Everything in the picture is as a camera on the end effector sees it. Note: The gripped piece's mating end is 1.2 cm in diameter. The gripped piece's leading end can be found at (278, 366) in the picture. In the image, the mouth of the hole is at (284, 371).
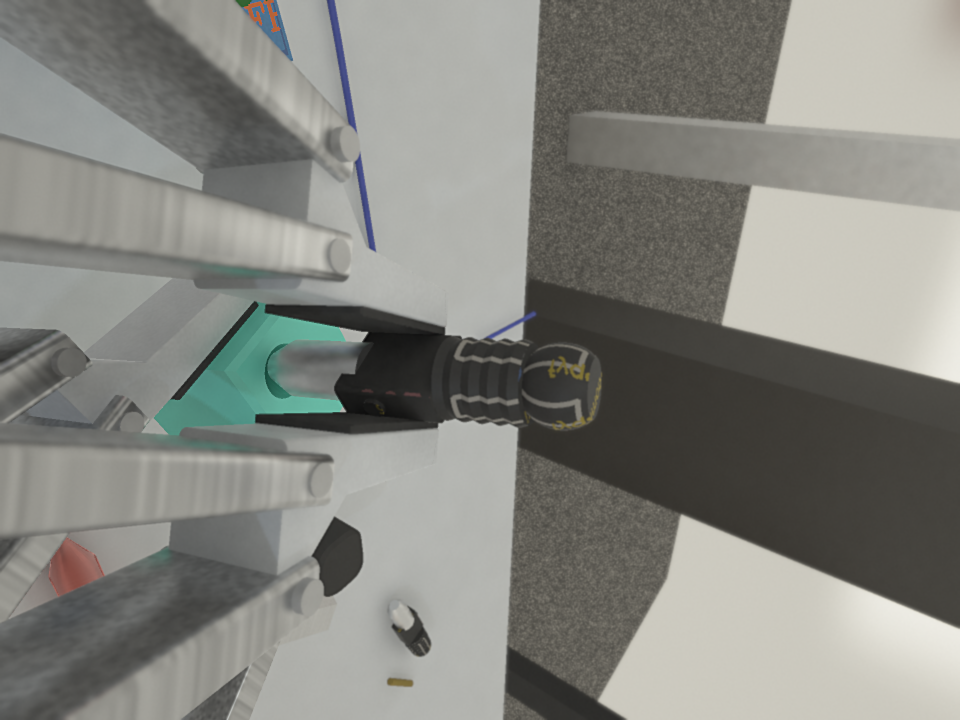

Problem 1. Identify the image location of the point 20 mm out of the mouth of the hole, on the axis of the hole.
(361, 376)

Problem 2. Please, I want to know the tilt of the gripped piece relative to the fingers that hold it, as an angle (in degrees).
90

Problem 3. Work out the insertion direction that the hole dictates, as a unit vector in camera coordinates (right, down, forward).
[-0.92, -0.05, 0.39]

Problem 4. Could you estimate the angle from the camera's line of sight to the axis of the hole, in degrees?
49

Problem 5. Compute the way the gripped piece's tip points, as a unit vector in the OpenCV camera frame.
[-0.92, -0.05, 0.39]

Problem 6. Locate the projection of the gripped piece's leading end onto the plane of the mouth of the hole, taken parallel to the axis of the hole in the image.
(271, 365)

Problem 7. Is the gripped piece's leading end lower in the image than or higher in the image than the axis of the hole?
Higher

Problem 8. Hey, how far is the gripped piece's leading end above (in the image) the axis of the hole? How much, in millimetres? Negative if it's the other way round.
1

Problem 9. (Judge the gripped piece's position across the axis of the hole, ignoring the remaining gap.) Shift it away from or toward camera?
Away
